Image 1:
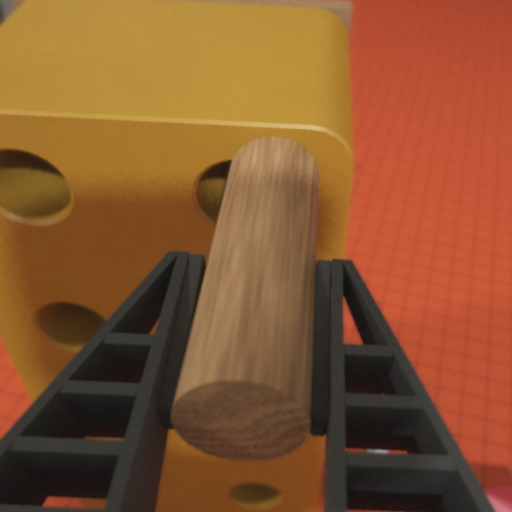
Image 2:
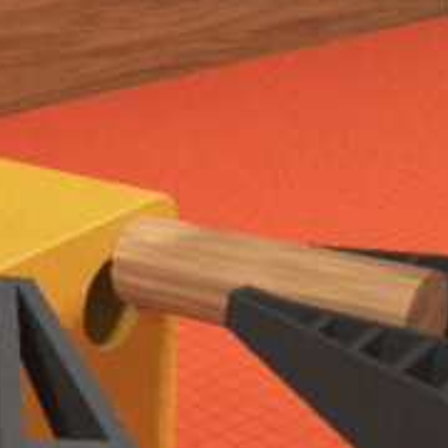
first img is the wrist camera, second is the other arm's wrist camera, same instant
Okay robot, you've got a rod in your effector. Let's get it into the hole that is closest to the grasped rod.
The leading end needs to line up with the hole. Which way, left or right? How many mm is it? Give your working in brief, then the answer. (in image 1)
Leading end at [274, 175], hole at [239, 199]
Gap along the axis ≈ 0.5 mm
Pushed straight in, it lands at [274, 174]
Its miss has a component of 30.8 px right
Scale that way ≈ 5.58 px/mm
Offset = 30.8 / 5.58 = 5.5 mm
Answer: 5.5 mm left
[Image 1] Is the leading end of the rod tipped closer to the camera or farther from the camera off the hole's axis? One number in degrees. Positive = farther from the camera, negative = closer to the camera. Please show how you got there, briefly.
Leading end at [274, 175]
50 mm back along its center line: [241, 421]
If it were straight, that would be at [242, 431]
The difference has a component of 9.1 px closer to the camera
At about 4.71 px/mm, that's 9.1 / 4.71 = 1.9 mm
Its tail end leans asin(1.9 / 50) = 2° that way, so its leading end points farther from the camera
Answer: 2
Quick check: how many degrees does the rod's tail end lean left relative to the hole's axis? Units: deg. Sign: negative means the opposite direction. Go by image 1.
0
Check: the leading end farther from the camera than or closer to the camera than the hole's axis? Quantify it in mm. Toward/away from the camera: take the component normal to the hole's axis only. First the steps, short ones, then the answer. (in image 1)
Image 1: leading end at [274, 175], hole at [239, 199]
Image 2: leading end at [138, 259], hole at [114, 302]
Let g be the gap along the axis, d the offset away from image 1's camera, and s the offset to the right in image 1
s ≈ 5.5 mm
In image 1 it looks -5.3 mm out along the axis: 0.63 g + 0.78 d - 0.03 s = -5.3
In image 2 it looks -8.5 mm across the axis (down is positive): 0.94 d - 0.35 s = -8.5
Solving: g = 0.5 mm, d = -7.0 mm
Answer: 7.0 mm closer
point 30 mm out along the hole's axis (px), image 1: [215, 325]
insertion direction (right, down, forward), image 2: [-0.70, -0.21, 0.68]
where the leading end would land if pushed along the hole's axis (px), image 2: [136, 258]
